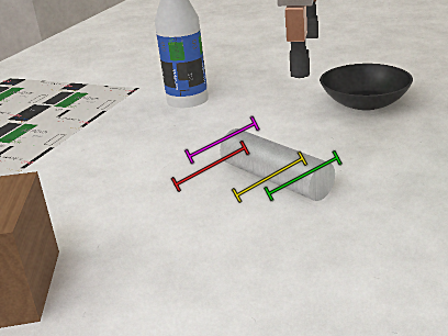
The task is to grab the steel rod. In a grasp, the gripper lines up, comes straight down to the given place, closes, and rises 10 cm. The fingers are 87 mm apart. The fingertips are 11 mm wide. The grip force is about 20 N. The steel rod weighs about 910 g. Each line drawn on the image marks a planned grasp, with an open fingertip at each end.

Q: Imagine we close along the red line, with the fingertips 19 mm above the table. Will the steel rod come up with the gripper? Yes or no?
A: No
